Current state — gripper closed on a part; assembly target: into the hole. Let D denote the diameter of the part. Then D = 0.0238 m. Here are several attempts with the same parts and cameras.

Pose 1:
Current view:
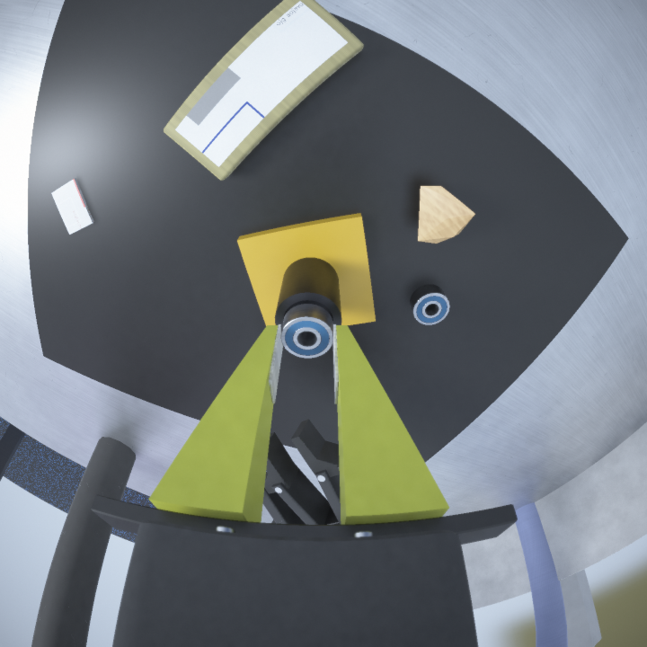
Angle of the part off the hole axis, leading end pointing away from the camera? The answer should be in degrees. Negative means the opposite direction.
0

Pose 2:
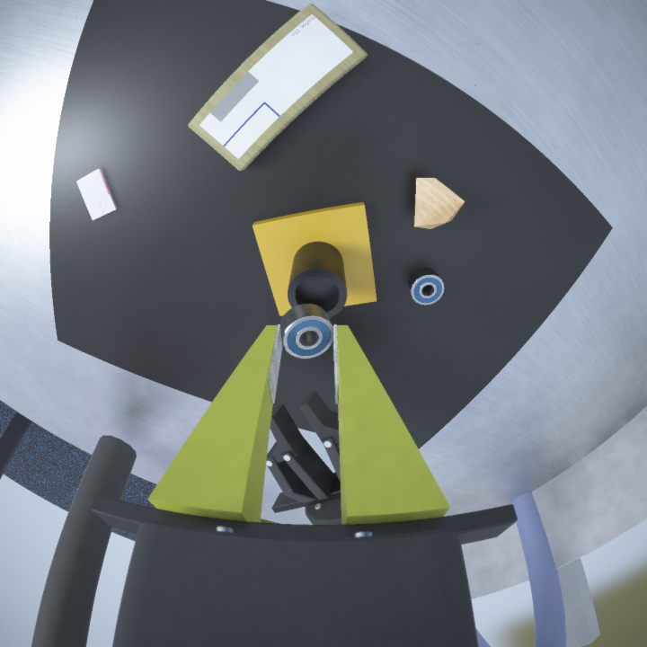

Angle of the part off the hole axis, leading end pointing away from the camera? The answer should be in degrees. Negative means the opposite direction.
2

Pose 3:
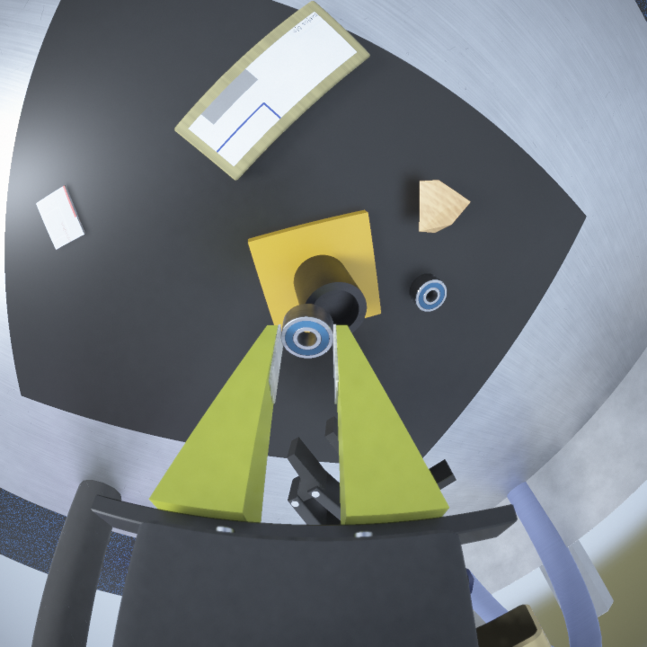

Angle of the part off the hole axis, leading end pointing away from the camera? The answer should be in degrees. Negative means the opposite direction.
-1
